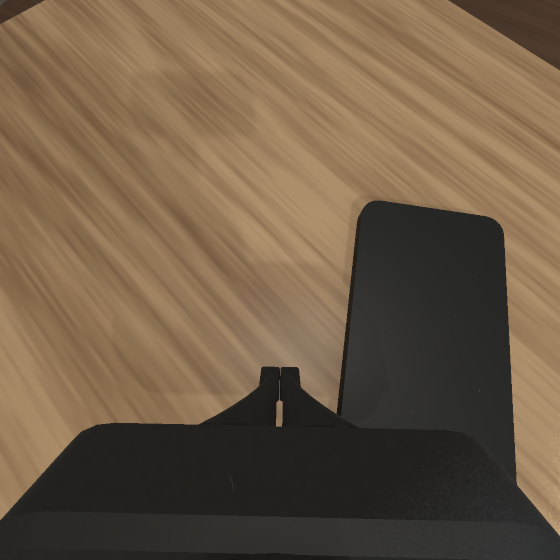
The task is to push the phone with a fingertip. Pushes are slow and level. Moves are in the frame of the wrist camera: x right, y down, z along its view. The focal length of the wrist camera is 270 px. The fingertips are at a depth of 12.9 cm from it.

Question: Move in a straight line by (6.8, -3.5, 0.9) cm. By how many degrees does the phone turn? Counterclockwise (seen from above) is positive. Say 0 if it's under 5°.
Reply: -24
